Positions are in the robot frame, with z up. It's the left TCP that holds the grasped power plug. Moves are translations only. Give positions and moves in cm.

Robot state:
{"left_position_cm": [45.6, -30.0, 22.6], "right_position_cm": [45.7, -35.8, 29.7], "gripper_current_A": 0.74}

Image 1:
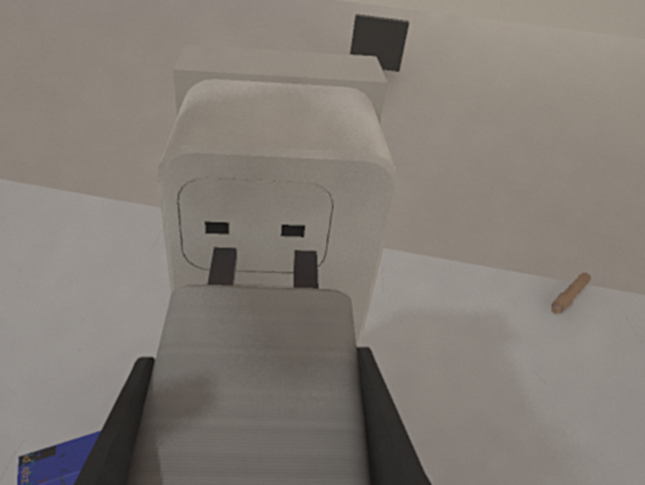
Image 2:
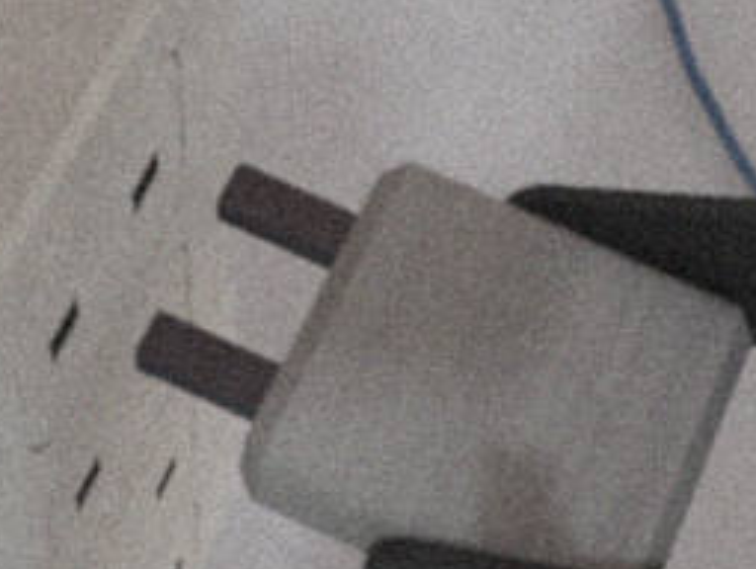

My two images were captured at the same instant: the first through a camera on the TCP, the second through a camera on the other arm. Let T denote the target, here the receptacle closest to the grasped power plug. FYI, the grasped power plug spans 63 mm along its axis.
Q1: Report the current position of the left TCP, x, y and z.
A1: [45.6, -30.0, 22.6]
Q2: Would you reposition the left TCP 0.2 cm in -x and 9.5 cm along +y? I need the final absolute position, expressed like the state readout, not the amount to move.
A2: [45.4, -20.5, 22.6]
